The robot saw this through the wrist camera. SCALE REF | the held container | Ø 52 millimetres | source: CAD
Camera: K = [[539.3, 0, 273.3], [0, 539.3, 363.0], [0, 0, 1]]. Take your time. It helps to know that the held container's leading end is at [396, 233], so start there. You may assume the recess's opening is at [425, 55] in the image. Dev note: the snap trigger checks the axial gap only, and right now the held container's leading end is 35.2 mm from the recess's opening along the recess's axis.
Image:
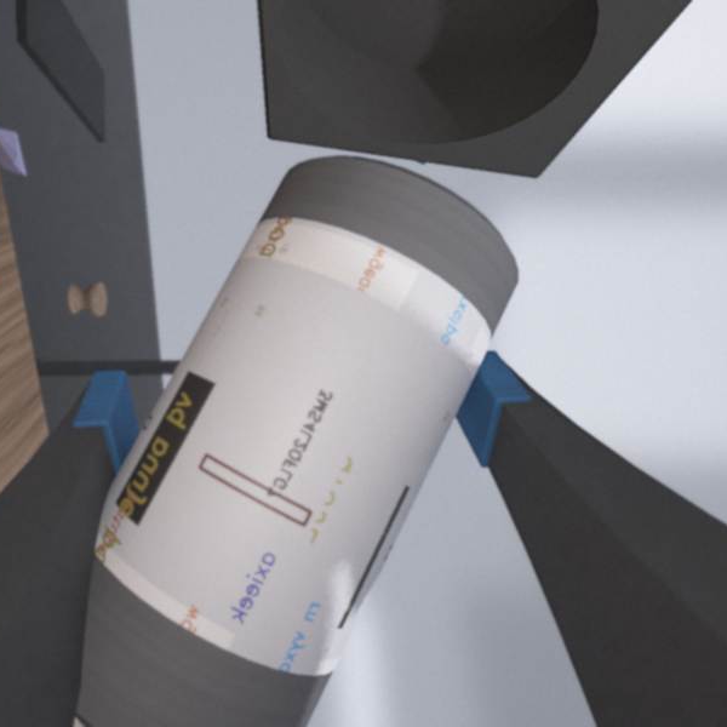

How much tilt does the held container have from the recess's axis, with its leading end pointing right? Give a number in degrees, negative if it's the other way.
18

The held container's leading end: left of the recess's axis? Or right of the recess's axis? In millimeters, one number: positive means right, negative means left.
-0.4

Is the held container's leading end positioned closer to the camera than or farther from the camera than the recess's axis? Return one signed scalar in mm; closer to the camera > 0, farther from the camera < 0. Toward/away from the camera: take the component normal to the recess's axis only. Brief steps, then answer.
Leading end at [396, 233], recess at [425, 55]
Gap along the axis ≈ 35.2 mm
Pushed straight in, it lands at [418, 84]
Its miss has a component of 29.6 px farther from the camera
Scale that way ≈ 3.46 px/mm
Offset = 29.6 / 3.46 = 8.6 mm
Final answer: -8.6

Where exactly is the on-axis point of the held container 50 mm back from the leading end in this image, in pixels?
[284, 448]

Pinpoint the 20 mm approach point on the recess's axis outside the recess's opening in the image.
[411, 143]

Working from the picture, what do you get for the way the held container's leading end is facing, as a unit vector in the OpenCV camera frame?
[0.47, -0.88, 0.13]

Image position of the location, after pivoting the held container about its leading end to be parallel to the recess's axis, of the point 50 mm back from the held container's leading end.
[359, 474]

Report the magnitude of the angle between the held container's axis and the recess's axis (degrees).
18°
